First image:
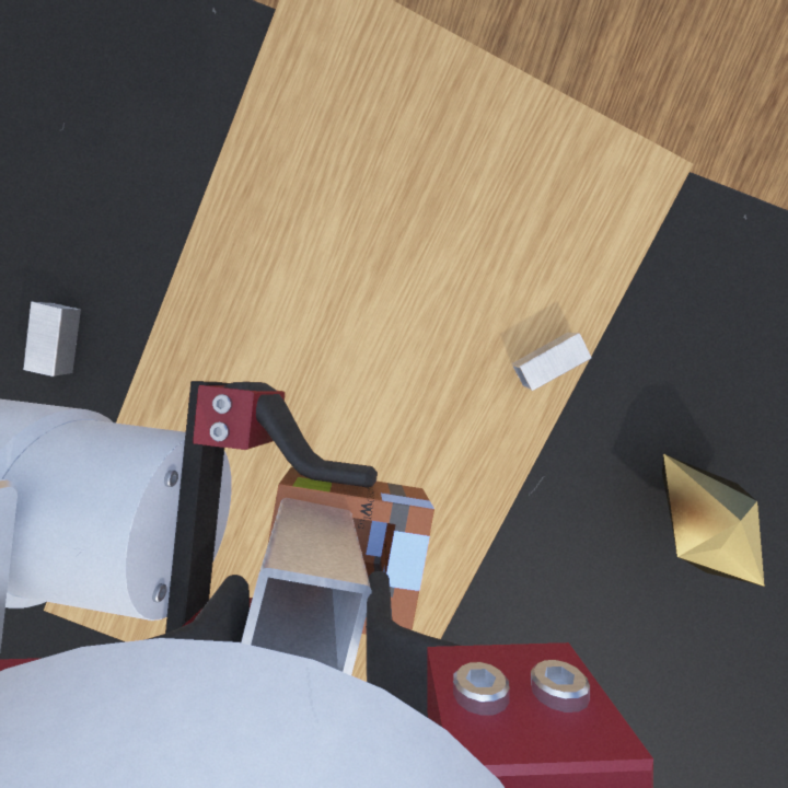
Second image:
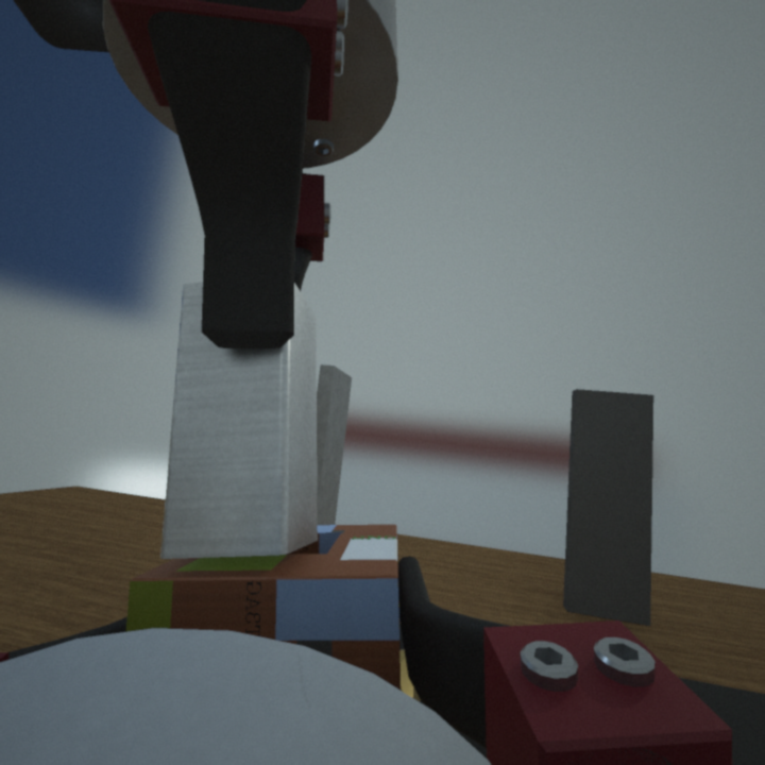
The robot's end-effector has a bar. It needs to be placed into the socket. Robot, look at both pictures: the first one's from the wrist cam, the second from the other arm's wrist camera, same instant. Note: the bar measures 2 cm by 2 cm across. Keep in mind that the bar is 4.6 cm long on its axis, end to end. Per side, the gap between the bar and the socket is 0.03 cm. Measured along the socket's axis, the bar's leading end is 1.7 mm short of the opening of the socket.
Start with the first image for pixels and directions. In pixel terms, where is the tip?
(309, 539)
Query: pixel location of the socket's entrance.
(353, 554)
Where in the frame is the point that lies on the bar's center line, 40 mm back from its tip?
(305, 615)
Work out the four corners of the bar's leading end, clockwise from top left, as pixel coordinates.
(282, 496), (353, 511), (335, 580), (263, 567)
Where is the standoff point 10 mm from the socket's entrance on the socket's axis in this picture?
(353, 569)
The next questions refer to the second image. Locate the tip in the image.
(247, 548)
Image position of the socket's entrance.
(284, 542)
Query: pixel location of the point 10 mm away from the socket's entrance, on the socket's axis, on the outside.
(285, 491)
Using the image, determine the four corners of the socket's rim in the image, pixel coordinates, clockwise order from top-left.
(212, 555), (250, 533), (341, 532), (327, 553)
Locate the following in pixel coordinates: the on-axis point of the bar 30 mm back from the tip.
(253, 378)
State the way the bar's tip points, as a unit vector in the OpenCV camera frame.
[0.05, 0.96, -0.26]
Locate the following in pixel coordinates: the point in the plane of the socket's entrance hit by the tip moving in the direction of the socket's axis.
(247, 558)
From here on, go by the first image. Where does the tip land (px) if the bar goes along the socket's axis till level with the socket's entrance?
(309, 536)
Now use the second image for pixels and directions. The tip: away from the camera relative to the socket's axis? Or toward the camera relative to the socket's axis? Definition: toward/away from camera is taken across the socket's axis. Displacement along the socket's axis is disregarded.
Toward
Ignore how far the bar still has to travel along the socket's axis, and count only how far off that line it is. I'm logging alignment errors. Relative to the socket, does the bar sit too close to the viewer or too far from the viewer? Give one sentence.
It sits too close to the viewer.
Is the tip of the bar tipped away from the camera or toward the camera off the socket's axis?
Toward
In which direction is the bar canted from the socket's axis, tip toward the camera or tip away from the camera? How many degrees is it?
Toward, 5°
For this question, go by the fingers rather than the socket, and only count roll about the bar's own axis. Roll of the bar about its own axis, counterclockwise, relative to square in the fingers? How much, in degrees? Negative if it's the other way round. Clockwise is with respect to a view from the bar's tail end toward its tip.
-15
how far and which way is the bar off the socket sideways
7 mm left
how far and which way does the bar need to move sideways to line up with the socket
7 mm right
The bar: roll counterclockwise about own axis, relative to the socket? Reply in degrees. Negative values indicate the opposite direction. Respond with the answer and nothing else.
-4
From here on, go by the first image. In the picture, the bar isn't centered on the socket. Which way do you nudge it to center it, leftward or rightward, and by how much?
Rightward, 13 mm
